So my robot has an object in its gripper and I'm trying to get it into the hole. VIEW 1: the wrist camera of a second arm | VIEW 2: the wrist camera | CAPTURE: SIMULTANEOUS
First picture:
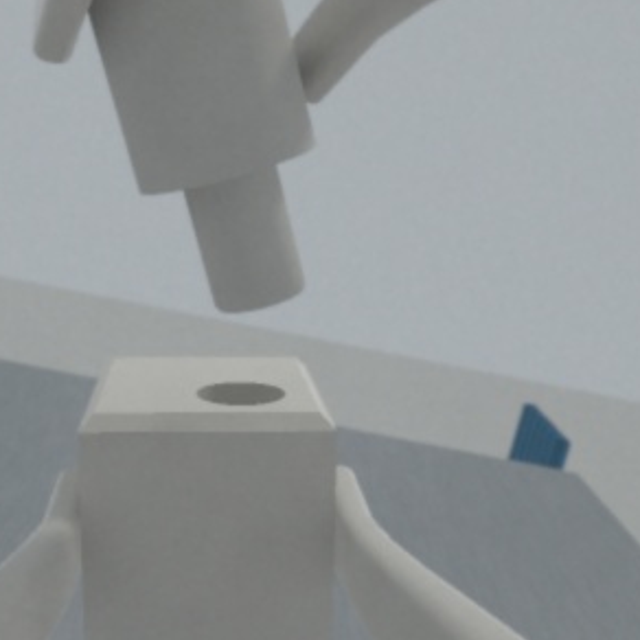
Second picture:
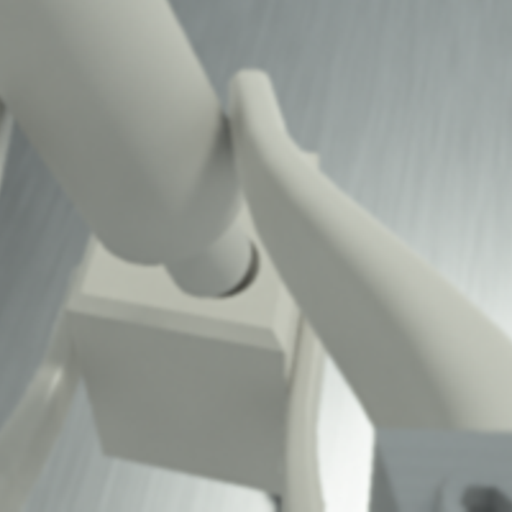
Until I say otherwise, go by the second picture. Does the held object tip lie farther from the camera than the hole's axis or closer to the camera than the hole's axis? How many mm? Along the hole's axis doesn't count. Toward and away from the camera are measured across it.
closer, 10 mm
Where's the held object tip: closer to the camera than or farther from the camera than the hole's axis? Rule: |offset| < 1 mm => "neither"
closer
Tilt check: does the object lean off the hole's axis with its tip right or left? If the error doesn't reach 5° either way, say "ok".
right
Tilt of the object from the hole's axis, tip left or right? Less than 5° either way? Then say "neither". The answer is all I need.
right
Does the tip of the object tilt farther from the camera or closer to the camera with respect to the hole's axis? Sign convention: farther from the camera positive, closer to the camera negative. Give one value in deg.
0
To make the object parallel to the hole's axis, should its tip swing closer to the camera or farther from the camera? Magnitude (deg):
0°
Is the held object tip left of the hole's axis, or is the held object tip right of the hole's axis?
left
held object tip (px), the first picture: (260, 297)
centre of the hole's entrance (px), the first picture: (240, 393)
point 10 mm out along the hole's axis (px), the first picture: (240, 324)
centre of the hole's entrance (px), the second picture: (218, 261)
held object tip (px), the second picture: (211, 260)
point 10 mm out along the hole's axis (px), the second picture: (214, 222)
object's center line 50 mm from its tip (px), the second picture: (69, 24)
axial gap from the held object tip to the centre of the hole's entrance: 16 mm
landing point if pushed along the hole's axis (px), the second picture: (218, 322)
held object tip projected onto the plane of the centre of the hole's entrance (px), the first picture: (260, 413)
